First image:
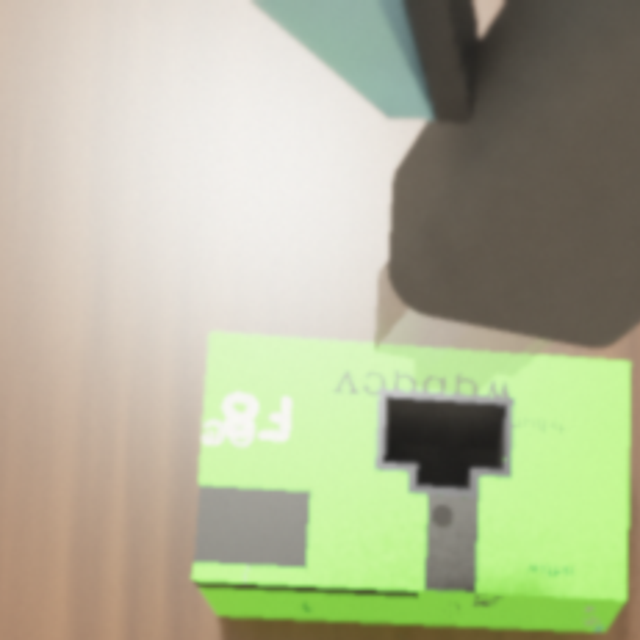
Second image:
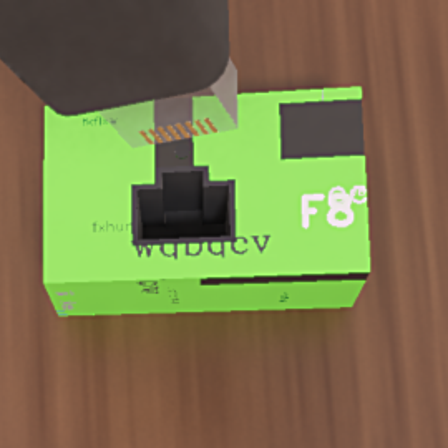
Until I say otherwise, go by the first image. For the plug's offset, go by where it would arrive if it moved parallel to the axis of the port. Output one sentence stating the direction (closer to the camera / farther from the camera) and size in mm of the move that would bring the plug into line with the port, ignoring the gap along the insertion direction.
Move it 0.8 mm farther from the camera.
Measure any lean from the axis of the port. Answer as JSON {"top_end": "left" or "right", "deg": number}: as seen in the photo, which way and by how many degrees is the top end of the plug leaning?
{"top_end": "right", "deg": 17}
